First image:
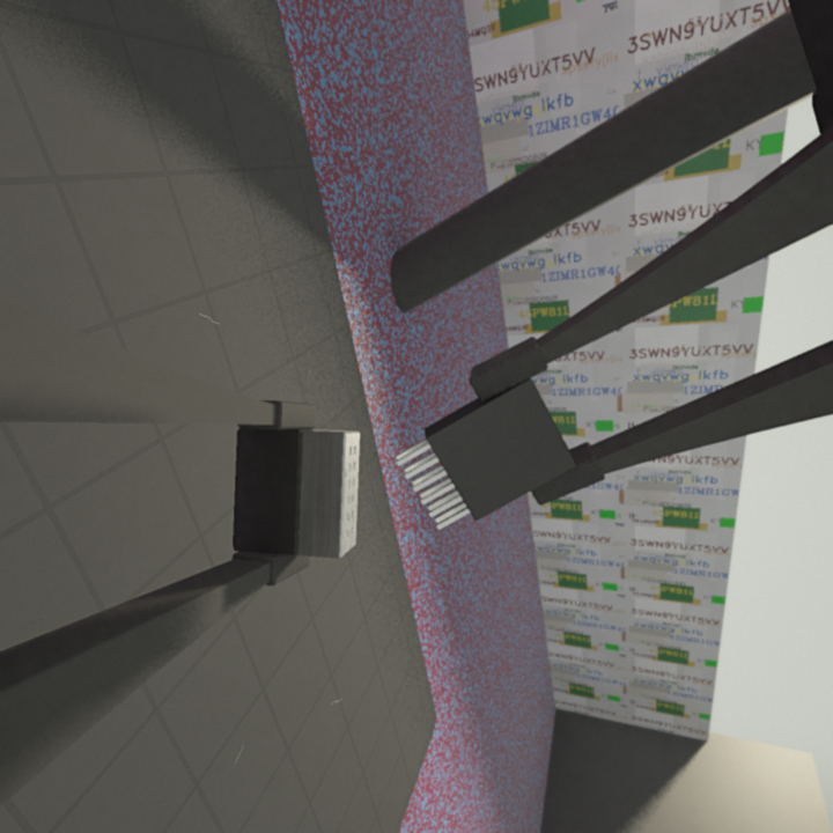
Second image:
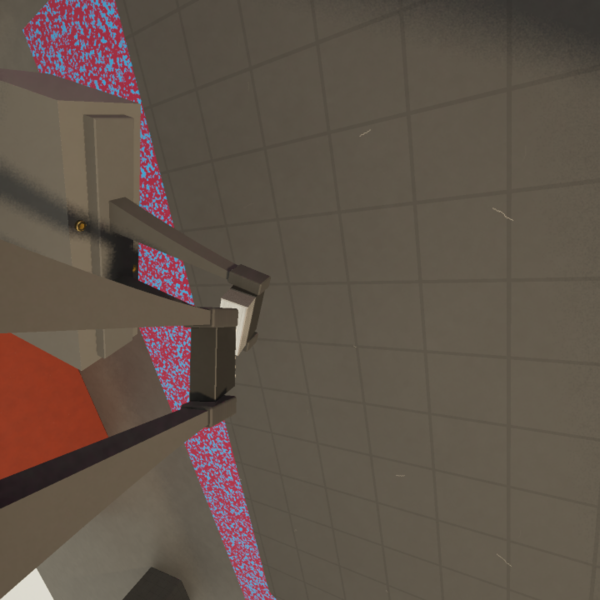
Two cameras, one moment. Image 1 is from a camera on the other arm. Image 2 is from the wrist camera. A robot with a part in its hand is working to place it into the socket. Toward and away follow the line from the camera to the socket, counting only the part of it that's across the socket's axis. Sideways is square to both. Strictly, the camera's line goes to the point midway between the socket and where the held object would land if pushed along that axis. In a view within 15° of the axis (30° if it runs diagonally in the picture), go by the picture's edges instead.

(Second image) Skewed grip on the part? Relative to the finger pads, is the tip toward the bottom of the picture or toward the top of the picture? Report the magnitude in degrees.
0°

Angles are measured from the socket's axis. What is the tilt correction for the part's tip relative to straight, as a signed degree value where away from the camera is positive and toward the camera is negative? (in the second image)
-31°

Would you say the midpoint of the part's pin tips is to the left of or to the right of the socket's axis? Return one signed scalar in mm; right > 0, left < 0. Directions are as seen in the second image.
6.0

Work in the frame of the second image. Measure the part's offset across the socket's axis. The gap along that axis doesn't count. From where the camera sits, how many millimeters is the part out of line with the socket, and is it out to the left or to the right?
6.0 mm, to the right

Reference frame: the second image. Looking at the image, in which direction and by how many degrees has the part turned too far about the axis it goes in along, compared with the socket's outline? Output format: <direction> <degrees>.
counterclockwise 18

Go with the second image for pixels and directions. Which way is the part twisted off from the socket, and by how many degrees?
Counterclockwise, 18°
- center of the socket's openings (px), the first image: [351, 491]
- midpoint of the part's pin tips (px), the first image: [417, 492]
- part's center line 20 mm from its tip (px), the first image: [496, 448]
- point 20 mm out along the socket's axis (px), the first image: [444, 496]
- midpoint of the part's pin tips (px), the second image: [230, 352]
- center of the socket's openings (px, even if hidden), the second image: [229, 328]
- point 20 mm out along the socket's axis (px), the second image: [207, 356]
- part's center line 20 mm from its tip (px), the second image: [215, 359]
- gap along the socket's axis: 13.4 mm
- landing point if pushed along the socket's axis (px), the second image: [243, 334]
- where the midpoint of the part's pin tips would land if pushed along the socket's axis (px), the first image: [358, 489]
